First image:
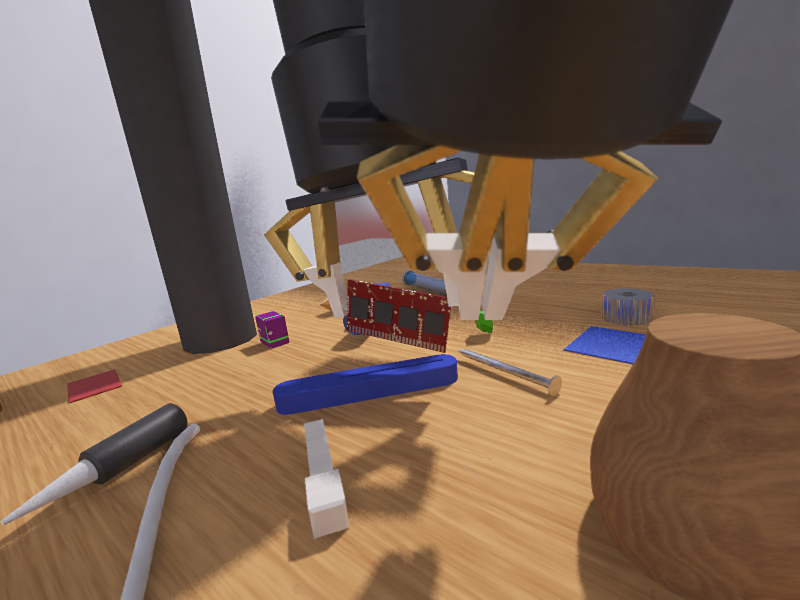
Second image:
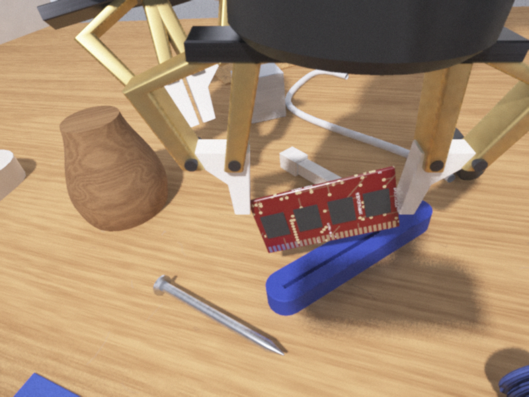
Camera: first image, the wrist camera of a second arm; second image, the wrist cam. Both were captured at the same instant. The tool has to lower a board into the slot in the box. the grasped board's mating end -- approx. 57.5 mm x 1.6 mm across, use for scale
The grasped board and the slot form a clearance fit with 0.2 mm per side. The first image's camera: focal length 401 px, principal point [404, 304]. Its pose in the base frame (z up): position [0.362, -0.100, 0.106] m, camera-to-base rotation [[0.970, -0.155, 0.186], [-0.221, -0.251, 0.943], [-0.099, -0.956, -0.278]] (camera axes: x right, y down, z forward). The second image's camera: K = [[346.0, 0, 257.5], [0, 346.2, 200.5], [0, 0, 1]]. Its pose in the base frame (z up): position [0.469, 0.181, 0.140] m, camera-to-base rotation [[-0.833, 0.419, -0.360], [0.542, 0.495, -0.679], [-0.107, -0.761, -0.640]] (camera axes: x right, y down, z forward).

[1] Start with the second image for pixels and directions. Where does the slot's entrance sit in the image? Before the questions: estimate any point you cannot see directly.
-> [334, 256]
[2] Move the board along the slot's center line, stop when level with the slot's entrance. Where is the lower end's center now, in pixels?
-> [330, 261]
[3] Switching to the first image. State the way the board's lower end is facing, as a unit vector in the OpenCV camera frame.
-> [-0.06, 0.92, 0.38]
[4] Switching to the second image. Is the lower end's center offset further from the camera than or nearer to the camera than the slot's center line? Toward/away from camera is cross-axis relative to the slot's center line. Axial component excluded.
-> Nearer
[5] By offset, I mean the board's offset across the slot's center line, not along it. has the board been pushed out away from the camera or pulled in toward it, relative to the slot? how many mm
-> pulled in toward the camera, 3 mm
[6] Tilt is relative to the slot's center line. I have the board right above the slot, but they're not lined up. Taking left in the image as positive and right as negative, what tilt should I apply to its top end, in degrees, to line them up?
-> -11°
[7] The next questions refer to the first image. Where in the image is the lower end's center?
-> [394, 340]
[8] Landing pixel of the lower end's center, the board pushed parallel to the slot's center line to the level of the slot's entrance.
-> [397, 366]
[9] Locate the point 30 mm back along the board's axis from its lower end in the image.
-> [397, 289]
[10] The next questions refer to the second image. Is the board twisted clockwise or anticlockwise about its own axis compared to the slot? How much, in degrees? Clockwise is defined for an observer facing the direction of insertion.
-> Clockwise, 31 degrees
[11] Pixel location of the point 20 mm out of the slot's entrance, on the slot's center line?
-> [335, 226]
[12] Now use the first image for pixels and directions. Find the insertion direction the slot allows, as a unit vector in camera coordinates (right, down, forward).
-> [0.10, 0.96, 0.28]
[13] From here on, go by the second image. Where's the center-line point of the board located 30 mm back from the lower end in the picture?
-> [318, 185]
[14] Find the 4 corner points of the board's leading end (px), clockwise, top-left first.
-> [270, 250], [396, 224], [397, 227], [270, 253]
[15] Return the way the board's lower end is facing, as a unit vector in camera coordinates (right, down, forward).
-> [0.29, 0.76, 0.58]
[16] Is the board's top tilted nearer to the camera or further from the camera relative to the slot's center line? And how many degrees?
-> 0 degrees
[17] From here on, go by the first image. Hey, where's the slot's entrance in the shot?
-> [392, 368]
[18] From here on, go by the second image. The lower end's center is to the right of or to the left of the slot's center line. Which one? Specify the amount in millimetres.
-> Left, 2 mm
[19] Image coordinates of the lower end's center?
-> [331, 239]
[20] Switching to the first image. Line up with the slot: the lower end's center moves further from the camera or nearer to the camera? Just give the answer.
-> Nearer
